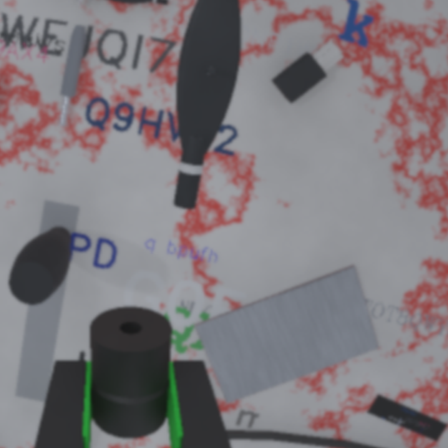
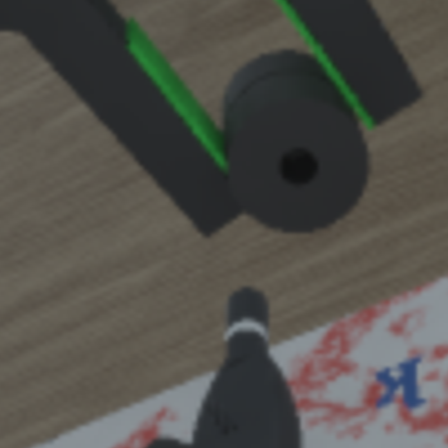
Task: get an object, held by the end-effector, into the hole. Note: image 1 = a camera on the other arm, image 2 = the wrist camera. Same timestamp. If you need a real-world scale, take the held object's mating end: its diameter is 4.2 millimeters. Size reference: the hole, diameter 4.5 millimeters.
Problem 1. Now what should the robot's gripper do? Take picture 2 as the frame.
Tilt the object's rear end 4° to the right and 8° toward the viewer, pivoting on its tip. Move the object 8 mm to the right and 5 mm toward the viewer. Then push it straight in.
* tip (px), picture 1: x=184, y=206
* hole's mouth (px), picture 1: x=130, y=327
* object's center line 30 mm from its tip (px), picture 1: x=212, y=43
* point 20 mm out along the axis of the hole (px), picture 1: x=132, y=237
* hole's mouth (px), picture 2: x=298, y=166
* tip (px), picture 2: x=247, y=303
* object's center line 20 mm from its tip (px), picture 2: x=246, y=414
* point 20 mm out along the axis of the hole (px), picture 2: x=311, y=226
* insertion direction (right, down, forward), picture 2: [-0.03, -0.53, 0.85]
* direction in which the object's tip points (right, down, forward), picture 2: [0.02, -0.65, 0.76]
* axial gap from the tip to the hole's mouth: 26 mm
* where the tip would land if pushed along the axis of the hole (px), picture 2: x=237, y=219
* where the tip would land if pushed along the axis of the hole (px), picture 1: x=177, y=324
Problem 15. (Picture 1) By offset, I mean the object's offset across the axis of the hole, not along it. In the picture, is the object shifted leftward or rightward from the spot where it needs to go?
It's shifted rightward.
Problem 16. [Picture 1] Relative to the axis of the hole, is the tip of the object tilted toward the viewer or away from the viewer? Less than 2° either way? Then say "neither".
toward
